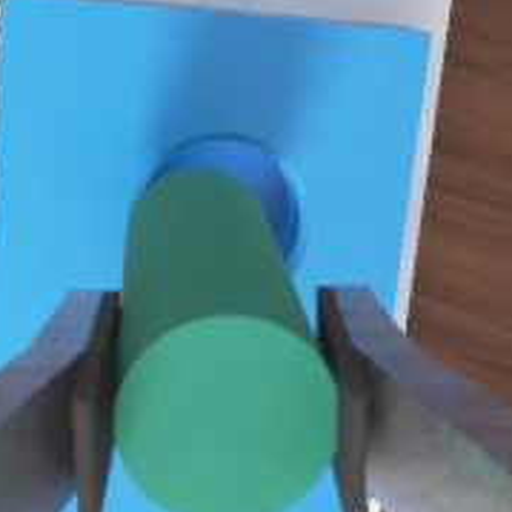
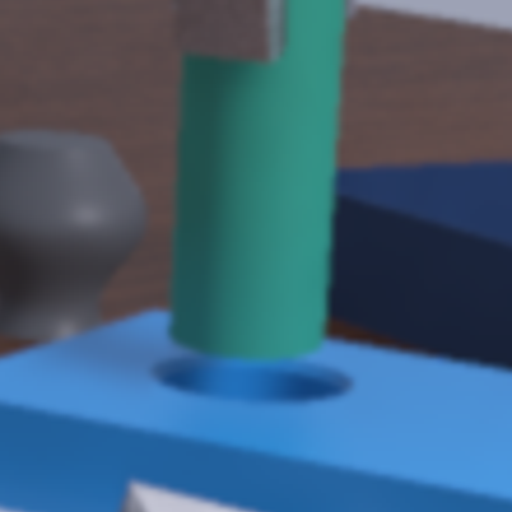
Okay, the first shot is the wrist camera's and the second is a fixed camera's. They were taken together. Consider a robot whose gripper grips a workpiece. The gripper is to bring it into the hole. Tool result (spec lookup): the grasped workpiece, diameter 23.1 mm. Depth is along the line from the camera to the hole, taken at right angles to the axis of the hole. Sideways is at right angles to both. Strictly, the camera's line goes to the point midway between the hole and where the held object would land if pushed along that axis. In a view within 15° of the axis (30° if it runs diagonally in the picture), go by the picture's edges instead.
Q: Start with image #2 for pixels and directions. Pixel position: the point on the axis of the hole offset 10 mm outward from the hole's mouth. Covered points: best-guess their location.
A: (256, 313)
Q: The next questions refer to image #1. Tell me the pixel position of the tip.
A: (197, 238)
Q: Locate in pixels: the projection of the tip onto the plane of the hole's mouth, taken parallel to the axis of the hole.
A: (193, 227)
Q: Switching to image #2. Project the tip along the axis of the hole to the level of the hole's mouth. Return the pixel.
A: (243, 383)
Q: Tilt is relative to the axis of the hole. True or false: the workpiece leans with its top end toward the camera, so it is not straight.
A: True
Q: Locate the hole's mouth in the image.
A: (252, 377)
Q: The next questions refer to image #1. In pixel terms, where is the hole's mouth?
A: (220, 224)
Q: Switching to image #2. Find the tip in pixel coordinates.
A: (246, 338)
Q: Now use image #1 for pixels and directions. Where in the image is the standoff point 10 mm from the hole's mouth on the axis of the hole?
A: (227, 239)
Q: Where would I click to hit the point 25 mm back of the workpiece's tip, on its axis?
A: (205, 285)
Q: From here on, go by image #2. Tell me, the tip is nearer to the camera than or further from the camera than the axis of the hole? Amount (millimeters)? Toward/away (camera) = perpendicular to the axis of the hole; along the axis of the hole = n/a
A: 4.4 mm nearer
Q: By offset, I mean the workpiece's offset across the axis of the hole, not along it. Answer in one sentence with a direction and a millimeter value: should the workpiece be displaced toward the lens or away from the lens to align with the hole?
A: It should be displaced 4.4 mm away from the lens.
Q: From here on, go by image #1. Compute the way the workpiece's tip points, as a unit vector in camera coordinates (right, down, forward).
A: [-0.06, -0.24, 0.97]
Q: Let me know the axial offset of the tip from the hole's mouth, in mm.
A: 7.0
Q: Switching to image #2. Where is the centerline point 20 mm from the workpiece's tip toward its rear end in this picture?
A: (253, 207)
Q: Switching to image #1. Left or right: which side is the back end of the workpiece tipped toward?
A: Left
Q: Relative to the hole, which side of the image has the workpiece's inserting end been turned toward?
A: Right
